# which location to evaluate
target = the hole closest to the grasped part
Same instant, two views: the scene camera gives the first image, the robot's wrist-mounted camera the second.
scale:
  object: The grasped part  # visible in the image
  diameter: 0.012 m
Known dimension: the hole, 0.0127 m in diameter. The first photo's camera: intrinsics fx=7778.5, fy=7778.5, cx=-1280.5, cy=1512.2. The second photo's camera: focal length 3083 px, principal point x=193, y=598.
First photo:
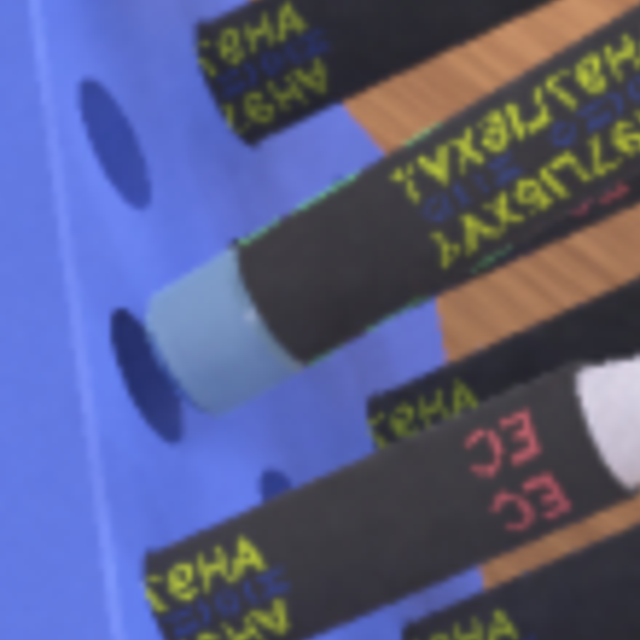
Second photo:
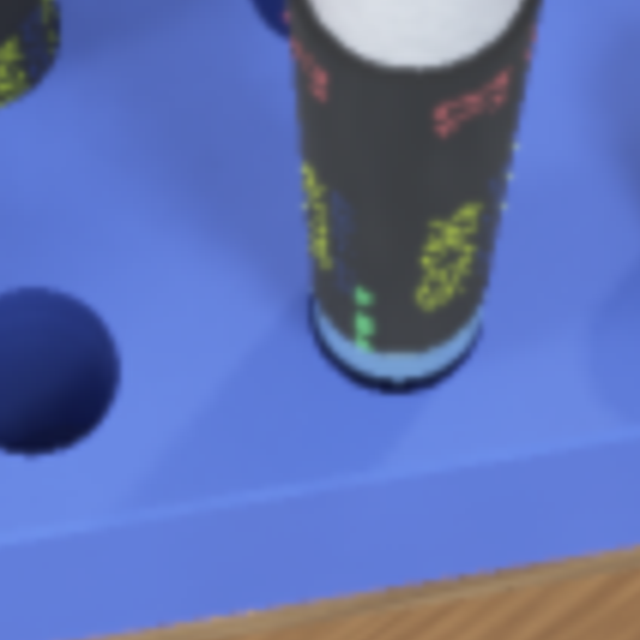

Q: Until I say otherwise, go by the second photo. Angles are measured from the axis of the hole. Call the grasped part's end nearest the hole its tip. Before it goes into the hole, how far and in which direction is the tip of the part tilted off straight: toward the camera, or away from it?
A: 6° away from the camera

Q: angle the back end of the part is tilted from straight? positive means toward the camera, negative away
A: +6°

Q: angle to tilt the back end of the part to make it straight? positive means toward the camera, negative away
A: -6°
